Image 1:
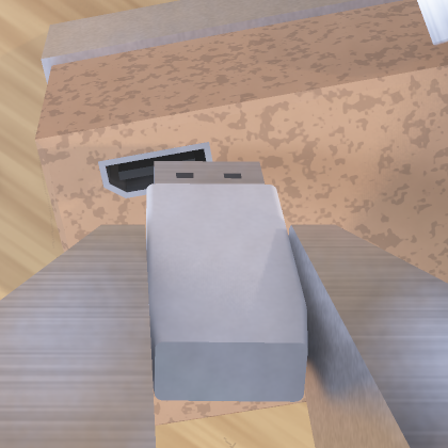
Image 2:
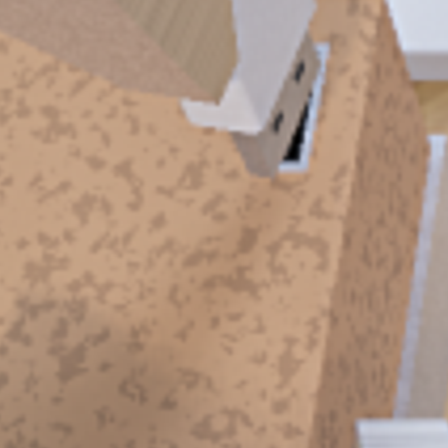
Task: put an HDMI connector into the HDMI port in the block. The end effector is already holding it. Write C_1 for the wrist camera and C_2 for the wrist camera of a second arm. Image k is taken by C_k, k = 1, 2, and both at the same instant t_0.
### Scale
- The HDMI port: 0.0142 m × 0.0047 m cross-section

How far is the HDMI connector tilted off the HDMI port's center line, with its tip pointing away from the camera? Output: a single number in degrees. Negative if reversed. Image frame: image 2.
-2
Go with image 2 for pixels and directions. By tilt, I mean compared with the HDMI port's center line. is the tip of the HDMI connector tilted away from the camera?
no
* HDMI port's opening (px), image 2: (288, 106)
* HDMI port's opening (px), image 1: (157, 171)
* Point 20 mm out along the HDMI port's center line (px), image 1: (161, 243)
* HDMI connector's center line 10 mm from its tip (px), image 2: (251, 58)
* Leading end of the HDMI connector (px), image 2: (278, 119)
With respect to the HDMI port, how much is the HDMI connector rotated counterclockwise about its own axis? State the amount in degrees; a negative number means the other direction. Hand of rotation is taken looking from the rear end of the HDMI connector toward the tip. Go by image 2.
-11
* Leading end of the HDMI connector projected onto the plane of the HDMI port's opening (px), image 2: (296, 161)
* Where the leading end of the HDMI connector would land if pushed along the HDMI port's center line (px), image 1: (202, 151)
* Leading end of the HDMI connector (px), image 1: (206, 175)
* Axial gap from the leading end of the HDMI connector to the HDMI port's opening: 7.7 mm
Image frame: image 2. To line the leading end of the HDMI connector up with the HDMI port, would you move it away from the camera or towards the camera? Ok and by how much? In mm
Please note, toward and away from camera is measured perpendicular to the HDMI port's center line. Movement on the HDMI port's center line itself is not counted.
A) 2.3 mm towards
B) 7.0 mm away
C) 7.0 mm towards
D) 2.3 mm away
B
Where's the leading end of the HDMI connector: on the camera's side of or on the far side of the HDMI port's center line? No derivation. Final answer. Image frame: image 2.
Camera's side
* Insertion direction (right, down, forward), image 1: [0.00, -0.38, 0.93]
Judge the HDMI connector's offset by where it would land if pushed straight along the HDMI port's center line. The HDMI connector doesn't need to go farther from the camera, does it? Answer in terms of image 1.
Yes, it does.
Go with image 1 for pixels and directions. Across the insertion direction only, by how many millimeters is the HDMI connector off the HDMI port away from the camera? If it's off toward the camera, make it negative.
-2.5 mm
